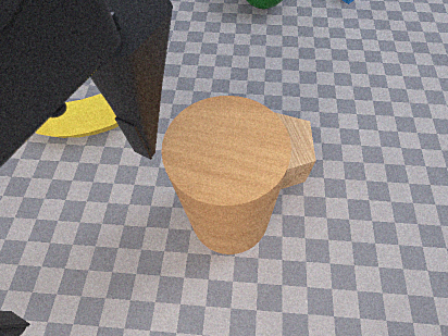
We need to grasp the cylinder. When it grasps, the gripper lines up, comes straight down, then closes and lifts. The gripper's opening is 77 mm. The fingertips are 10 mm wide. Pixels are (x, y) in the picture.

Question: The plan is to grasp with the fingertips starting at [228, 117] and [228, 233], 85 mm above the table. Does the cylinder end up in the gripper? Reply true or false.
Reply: true
